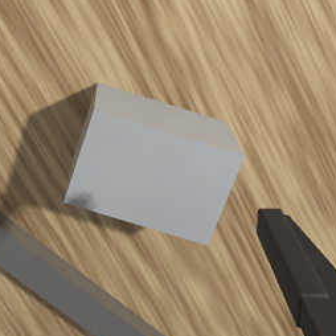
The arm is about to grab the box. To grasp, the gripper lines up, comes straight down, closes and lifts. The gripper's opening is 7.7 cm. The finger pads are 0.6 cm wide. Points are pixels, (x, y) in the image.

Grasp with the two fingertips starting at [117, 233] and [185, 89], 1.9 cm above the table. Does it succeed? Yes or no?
Yes
